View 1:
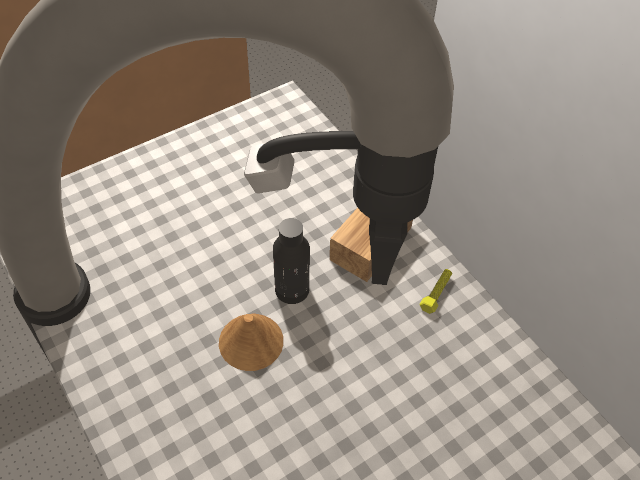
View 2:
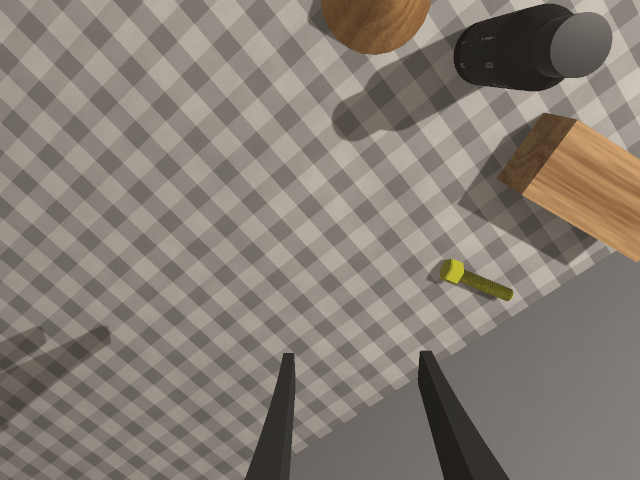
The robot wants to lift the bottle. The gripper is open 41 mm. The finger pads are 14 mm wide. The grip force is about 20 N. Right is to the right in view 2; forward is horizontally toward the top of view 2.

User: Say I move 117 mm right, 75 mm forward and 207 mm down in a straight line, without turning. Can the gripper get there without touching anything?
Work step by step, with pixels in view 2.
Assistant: Path of the gripper's tip: (356, 366) to (502, 93)
Height above the table: 231 mm to 24 mm
After 241 mm, the body of the gripper hits the bottle at (558, 72).
Answer: No
